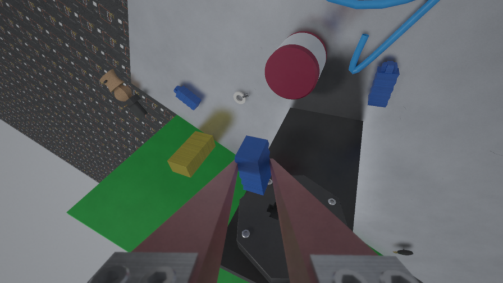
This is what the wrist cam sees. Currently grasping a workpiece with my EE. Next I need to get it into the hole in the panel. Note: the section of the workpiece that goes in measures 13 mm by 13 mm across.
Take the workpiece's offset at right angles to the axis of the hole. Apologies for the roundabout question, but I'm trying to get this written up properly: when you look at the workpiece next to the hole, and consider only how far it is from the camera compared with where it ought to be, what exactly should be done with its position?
Move it closer to the camera
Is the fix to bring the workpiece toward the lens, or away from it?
Toward the lens, 7.5 mm.
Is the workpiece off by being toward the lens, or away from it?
Away from the lens, 7.5 mm.
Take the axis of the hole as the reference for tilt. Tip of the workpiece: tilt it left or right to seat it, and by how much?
Left by 3°
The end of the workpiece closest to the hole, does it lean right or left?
It leans right.
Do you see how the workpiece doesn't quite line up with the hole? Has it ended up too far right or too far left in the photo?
It's ended up too far left.
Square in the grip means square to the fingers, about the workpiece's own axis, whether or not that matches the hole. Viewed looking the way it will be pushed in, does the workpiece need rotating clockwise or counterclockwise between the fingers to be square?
counterclockwise
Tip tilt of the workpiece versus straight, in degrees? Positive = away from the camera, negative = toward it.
+5°
